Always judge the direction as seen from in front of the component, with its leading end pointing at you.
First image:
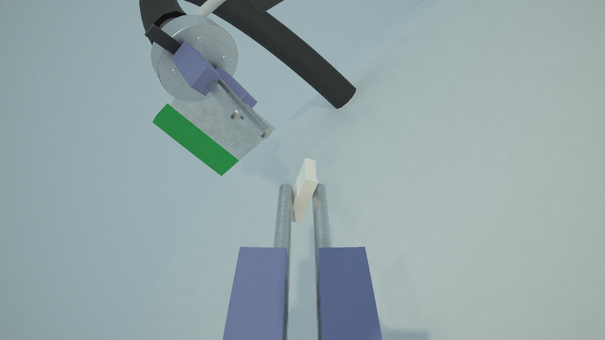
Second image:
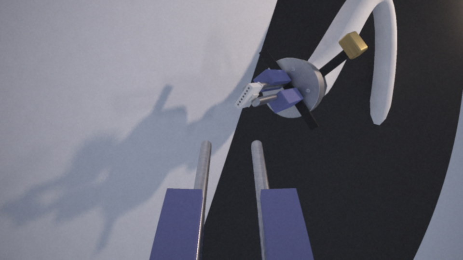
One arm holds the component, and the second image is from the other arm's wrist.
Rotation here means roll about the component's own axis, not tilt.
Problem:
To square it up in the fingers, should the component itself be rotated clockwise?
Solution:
yes
